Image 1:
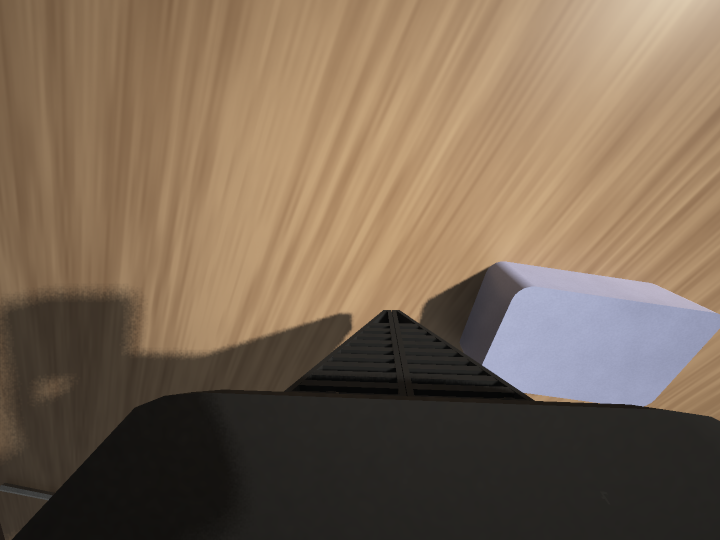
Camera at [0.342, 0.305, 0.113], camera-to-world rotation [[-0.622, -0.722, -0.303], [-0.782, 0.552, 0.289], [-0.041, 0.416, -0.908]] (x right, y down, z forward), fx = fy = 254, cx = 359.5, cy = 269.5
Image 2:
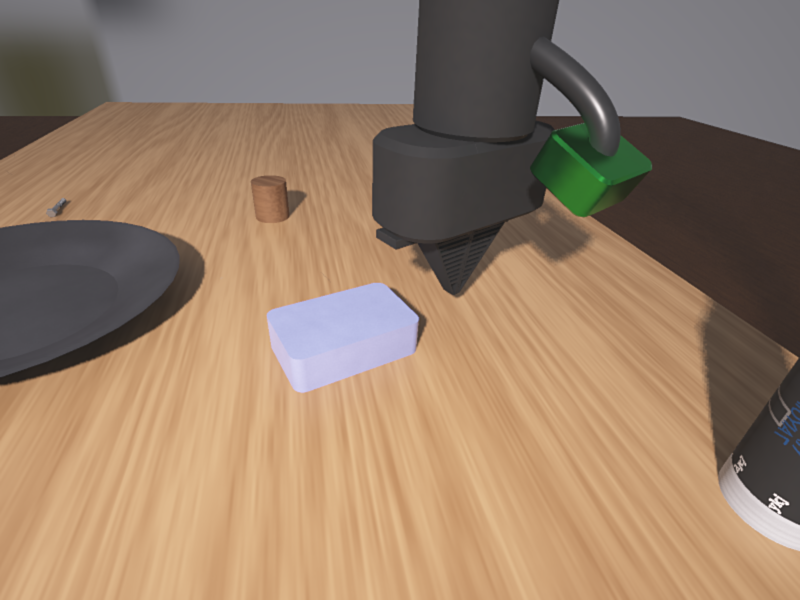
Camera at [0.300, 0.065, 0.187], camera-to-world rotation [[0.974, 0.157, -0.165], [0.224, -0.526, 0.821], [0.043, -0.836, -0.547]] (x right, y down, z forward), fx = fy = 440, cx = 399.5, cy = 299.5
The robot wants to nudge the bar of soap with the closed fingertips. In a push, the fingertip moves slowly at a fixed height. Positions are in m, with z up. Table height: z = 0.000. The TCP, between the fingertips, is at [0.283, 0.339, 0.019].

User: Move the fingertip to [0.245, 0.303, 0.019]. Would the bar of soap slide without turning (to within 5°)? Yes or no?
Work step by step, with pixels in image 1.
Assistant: The push goes from [391, 319] to [505, 336].
In image 1, it goes mostly right.
The center of mass is at [569, 335]. Projected to the push's height, it's at [579, 344].
The push's line passes through the center of mass.
Pushing right, through the center of mass, slides it with almost no turn.
Answer: Yes
